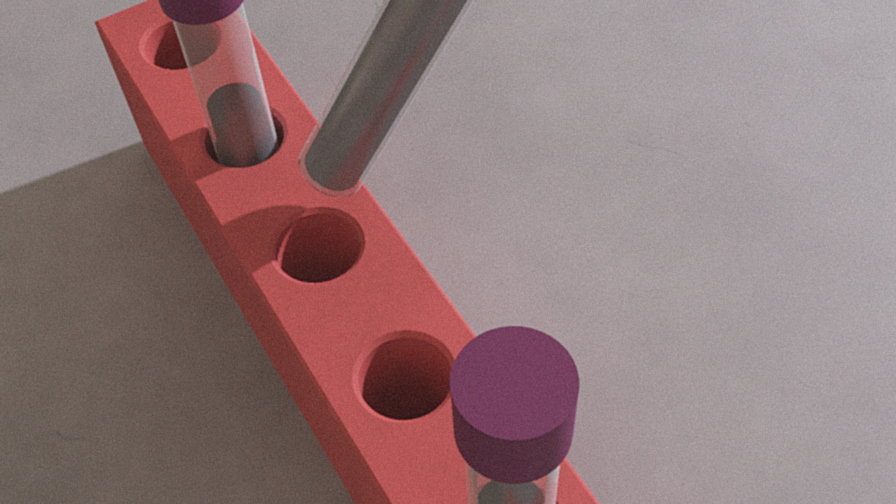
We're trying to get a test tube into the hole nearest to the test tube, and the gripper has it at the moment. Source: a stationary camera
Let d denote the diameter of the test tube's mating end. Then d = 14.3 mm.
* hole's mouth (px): (317, 244)
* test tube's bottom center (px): (328, 174)
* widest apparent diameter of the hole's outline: 87 px
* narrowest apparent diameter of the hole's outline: 69 px
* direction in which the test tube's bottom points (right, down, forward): [-0.46, 0.63, 0.63]
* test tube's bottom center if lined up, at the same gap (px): (311, 219)
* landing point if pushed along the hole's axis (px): (333, 200)

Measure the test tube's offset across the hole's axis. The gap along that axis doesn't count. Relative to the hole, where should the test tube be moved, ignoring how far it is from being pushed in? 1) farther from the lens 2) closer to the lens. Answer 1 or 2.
2
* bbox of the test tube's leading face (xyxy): [299, 151, 356, 197]
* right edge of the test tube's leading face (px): (355, 179)

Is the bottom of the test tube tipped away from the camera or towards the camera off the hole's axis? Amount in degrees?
towards, 1.3°

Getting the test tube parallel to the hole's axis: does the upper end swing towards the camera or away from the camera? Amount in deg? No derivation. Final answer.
towards, 1.3°

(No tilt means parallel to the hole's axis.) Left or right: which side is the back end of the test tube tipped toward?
Right

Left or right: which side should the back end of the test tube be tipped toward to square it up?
Left
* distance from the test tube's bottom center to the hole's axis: 12.1 mm
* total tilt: 30.7°
